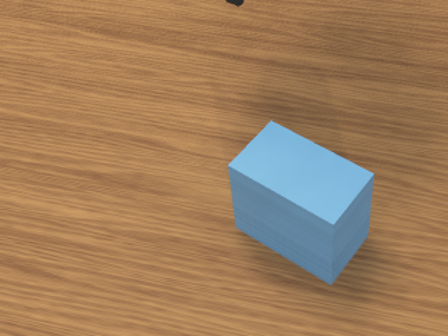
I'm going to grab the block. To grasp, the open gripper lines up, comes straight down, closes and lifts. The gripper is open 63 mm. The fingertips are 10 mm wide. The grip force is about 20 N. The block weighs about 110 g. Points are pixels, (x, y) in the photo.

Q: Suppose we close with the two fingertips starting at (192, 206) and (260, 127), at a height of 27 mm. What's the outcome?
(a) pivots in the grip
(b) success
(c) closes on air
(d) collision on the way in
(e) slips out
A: c
